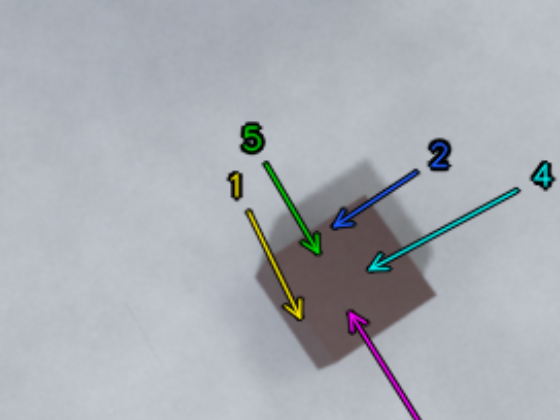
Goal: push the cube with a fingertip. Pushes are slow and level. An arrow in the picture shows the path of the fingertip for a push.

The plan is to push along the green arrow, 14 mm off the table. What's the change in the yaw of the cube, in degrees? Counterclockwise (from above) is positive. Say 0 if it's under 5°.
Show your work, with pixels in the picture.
The push goes from (266, 163) to (318, 252).
In the picture, it goes mostly down.
The center of mass is at (340, 285).
The push's line passes through the center of mass.
Pushing down, through the center of mass, slides it with almost no turn.
Answer: 0
